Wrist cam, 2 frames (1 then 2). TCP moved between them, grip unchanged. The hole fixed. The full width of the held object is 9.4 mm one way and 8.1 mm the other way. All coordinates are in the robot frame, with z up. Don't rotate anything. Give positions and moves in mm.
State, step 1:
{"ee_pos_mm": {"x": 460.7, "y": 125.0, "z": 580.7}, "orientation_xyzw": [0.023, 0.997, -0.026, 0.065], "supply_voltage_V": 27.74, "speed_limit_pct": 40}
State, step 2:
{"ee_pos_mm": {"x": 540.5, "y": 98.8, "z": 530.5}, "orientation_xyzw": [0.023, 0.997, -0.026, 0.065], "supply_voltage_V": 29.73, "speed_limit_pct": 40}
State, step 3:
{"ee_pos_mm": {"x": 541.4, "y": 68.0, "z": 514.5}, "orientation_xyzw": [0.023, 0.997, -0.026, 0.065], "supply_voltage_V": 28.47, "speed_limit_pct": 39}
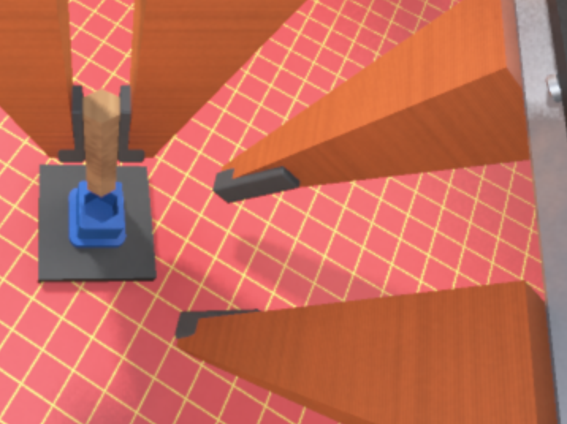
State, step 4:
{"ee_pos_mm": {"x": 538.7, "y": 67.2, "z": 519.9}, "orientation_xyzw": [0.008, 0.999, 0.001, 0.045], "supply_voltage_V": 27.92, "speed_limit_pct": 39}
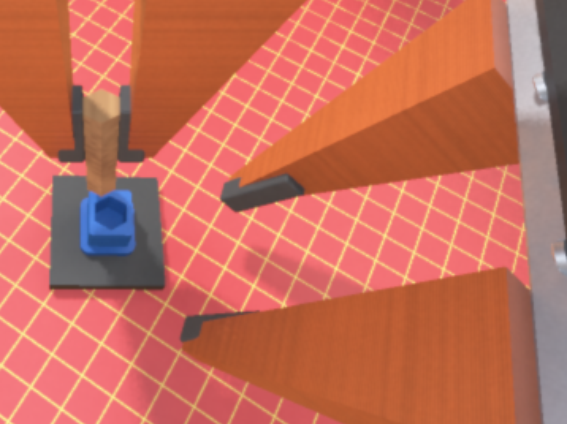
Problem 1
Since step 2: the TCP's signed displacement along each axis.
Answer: {"x": -1.8, "y": -31.6, "z": -10.6}
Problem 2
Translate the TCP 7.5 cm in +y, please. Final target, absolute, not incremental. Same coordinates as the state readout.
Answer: {"x": 538.7, "y": 142.2, "z": 519.9}
